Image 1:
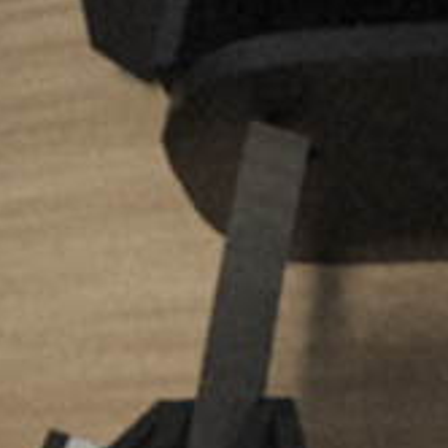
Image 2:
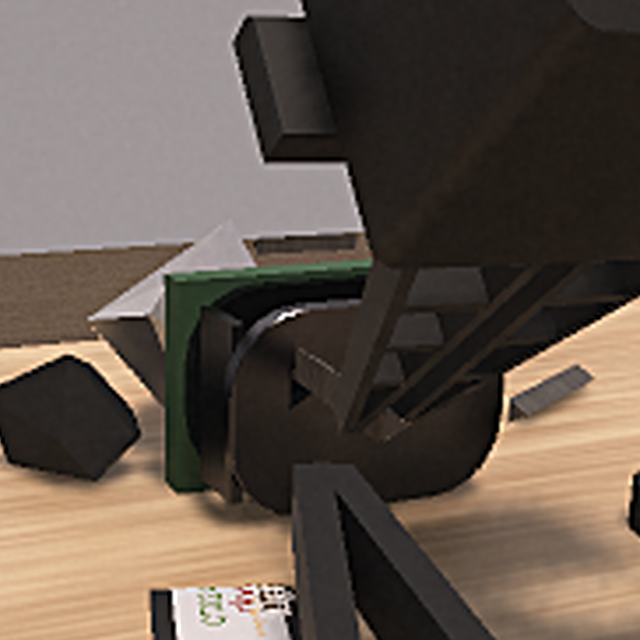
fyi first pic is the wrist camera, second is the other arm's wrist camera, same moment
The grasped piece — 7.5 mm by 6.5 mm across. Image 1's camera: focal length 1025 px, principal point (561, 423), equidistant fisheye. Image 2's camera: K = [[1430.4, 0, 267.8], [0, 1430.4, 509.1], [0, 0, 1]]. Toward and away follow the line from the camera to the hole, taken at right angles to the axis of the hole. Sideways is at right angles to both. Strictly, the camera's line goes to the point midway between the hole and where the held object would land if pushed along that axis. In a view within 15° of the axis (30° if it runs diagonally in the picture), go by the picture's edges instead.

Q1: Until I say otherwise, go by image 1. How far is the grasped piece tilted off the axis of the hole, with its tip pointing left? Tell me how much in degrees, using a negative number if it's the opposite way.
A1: -4.2

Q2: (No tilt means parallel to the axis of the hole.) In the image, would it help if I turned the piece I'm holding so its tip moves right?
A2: No

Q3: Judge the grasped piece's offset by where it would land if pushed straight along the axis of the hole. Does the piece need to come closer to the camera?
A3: No.

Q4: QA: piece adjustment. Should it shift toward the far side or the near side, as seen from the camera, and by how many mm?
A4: Far side, 6.2 mm

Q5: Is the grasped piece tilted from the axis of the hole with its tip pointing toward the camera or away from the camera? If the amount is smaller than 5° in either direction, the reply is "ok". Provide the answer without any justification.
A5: ok

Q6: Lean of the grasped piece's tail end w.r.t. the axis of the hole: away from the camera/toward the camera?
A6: away

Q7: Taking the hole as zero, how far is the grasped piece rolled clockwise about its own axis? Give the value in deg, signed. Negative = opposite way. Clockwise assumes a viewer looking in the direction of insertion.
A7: 1.6
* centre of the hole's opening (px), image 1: (289, 155)
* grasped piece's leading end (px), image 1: (275, 136)
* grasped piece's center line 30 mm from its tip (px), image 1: (231, 368)
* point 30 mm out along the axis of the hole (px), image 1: (269, 376)
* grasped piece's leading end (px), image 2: (303, 362)
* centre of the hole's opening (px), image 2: (300, 388)
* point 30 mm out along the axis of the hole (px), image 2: (363, 426)
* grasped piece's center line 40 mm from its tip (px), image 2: (376, 413)
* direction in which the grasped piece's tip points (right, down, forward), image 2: [-0.34, -0.35, 0.88]
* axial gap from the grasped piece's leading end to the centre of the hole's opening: 1.5 mm
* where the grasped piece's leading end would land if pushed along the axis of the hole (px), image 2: (300, 360)
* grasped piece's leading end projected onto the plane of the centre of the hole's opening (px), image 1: (276, 126)

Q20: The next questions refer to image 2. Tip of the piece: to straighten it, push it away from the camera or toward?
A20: Toward

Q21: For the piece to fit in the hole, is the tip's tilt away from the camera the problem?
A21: Yes
